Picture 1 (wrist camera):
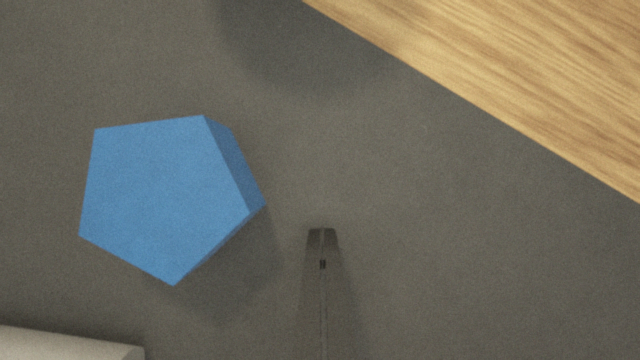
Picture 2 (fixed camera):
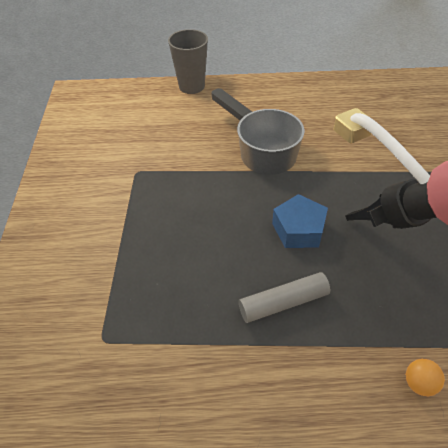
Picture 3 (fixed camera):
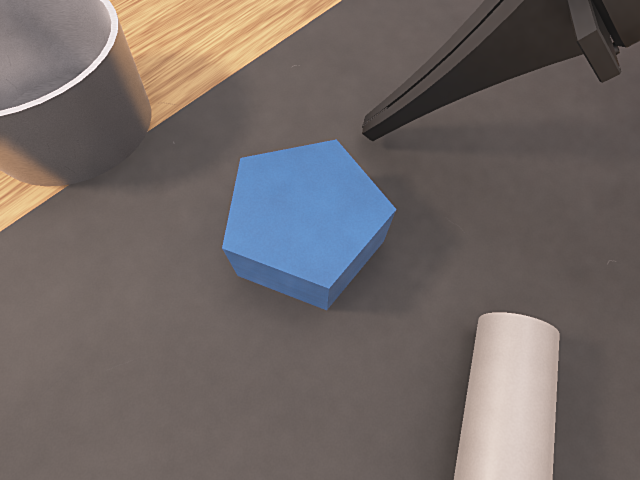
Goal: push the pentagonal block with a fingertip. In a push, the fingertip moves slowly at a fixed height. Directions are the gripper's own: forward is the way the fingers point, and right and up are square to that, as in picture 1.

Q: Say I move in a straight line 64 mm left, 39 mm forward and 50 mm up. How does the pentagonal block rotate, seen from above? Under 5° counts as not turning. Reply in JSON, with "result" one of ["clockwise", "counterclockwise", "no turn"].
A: {"result": "counterclockwise"}
